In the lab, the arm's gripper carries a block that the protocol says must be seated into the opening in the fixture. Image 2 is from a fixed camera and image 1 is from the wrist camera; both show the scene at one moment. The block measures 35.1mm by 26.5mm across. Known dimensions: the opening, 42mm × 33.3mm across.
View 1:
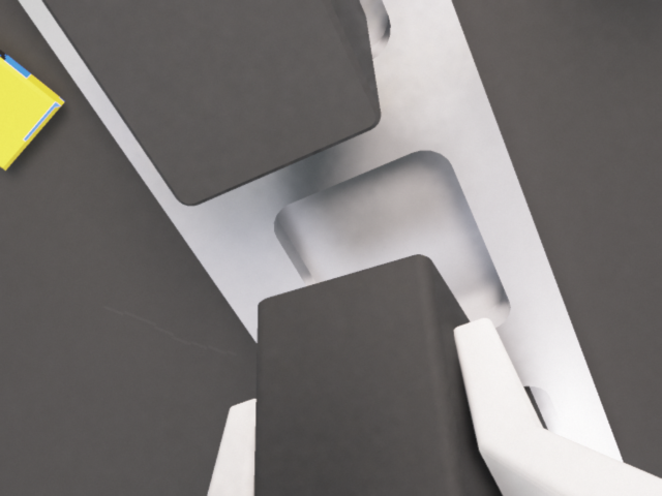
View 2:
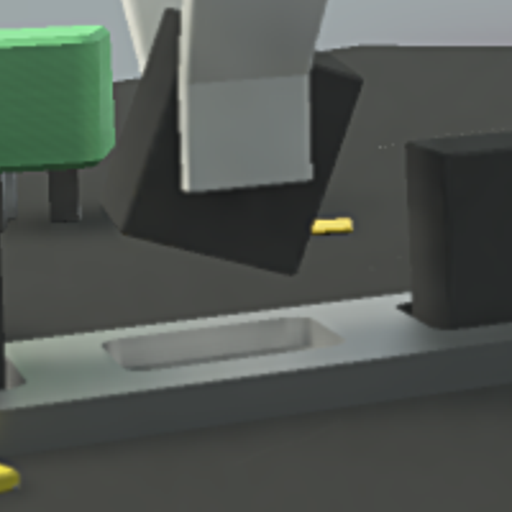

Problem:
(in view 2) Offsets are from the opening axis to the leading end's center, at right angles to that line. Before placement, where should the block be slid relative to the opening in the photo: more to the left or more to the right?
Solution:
It should be slid more to the right.

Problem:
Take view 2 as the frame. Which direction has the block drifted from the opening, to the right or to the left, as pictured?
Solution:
It has drifted to the left.

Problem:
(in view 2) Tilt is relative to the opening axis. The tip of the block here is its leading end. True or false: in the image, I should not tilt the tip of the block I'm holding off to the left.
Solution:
True

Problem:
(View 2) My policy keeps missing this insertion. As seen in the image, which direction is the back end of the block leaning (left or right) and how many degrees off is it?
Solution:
Right, 21 degrees

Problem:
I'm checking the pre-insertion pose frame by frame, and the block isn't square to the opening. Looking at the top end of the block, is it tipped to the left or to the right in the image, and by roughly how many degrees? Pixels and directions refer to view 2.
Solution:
To the right, about 21°

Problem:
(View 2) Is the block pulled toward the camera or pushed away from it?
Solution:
pulled

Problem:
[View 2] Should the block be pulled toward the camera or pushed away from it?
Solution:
pushed
